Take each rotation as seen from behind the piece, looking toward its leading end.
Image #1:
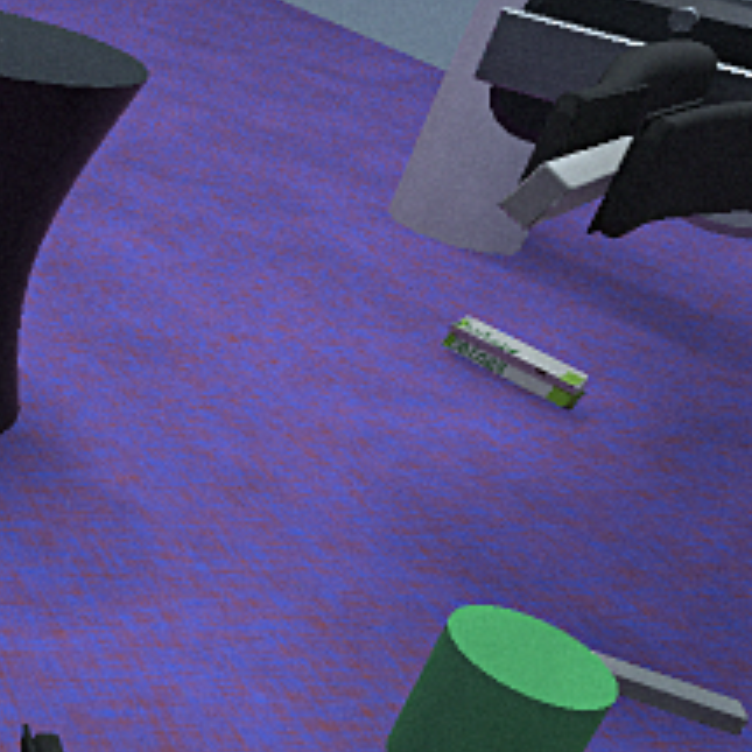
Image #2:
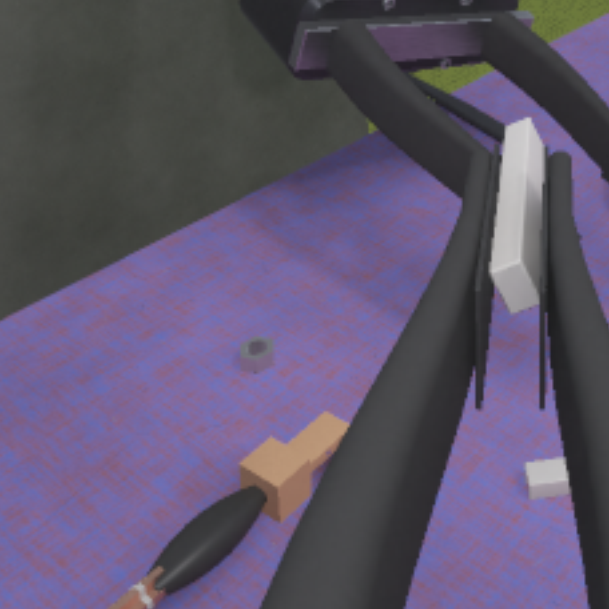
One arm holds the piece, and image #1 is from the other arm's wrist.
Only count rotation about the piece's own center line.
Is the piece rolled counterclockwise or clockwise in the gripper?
Counterclockwise
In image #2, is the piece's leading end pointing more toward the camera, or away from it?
Away
